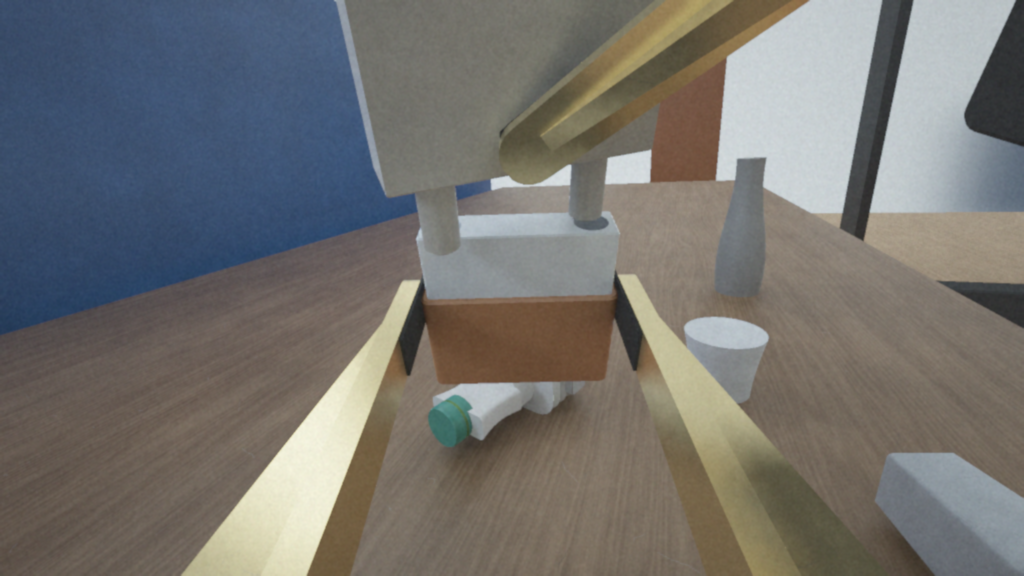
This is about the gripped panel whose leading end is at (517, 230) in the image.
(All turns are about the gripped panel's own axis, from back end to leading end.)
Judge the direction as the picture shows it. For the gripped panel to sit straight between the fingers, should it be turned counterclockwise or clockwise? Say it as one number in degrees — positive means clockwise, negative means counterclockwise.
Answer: 22
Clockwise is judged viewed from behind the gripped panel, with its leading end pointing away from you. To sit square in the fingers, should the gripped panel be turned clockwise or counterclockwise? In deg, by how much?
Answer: clockwise, 22 deg
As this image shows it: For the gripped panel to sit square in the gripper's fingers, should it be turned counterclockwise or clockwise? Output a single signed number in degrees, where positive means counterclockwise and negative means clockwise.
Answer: -22
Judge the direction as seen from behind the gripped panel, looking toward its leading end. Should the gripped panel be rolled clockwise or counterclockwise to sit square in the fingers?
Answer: clockwise
